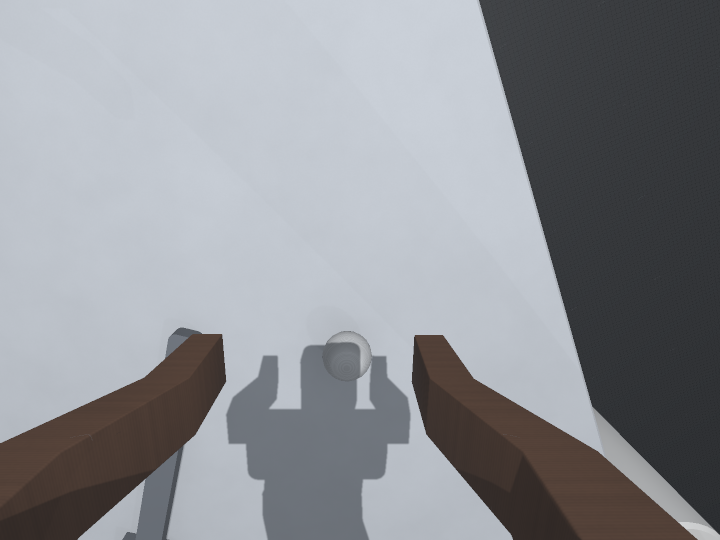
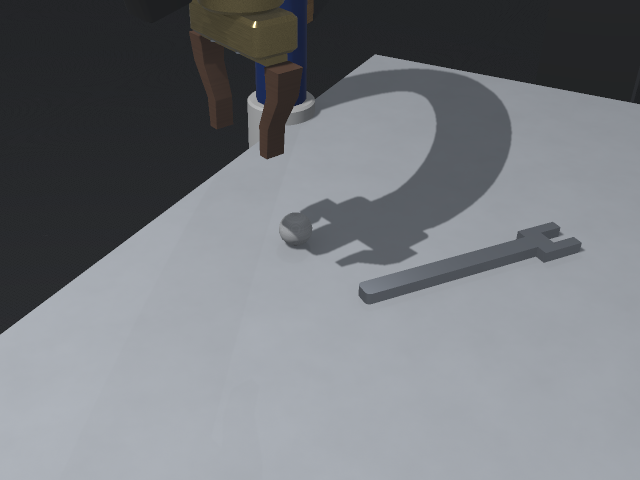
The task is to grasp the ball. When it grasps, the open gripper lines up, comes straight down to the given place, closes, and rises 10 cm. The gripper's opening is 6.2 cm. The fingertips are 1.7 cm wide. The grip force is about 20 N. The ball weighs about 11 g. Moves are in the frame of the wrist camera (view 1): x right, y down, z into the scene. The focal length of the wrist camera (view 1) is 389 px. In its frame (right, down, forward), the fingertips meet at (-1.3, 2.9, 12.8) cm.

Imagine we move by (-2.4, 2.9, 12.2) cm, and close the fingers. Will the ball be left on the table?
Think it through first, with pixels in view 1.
Open fingertips: (252, 359) and (349, 360)
Their height above the table: 2.3 cm
Way in: a finger hits the ball at (349, 368).
Answer: Yes.
